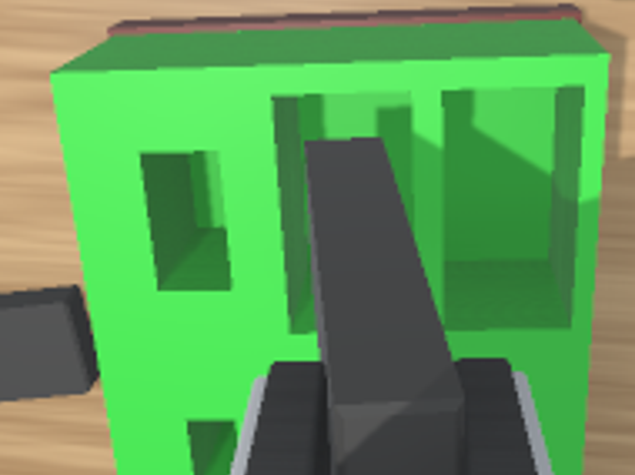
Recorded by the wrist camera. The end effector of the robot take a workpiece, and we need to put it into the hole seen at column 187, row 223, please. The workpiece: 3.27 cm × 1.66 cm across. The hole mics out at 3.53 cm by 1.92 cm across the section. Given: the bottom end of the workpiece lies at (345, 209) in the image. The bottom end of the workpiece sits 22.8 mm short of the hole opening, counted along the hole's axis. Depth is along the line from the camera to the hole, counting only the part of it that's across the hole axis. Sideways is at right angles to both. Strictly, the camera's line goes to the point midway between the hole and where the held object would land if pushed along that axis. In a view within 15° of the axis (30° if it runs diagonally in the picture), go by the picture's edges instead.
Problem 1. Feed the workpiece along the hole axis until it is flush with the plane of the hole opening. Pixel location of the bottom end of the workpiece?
(351, 182)
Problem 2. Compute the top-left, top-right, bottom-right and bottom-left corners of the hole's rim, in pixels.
(139, 152), (218, 150), (232, 290), (158, 291)
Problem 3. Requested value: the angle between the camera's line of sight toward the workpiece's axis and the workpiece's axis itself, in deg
21°
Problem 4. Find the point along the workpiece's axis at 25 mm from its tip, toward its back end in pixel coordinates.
(353, 253)
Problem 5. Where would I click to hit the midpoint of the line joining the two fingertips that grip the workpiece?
(390, 418)
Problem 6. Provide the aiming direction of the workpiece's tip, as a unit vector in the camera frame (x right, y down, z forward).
[-0.08, -0.52, 0.85]
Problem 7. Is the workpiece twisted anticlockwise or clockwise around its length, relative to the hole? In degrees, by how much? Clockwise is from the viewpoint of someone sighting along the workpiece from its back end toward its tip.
clockwise, 1°
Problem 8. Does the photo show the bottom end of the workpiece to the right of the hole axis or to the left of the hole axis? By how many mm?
right, 32.2 mm
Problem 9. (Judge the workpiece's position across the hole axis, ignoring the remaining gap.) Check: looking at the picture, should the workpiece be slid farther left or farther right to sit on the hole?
Farther left
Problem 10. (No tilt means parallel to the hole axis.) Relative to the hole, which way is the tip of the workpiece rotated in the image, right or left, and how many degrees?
Left, 8 degrees
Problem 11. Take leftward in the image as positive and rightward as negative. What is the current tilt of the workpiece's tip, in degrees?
8°
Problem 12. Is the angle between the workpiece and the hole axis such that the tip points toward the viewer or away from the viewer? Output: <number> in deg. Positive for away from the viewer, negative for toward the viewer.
0
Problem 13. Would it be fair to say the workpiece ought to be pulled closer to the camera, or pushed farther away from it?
pushed
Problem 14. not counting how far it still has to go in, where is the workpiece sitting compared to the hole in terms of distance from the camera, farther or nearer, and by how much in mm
nearer, 27.0 mm
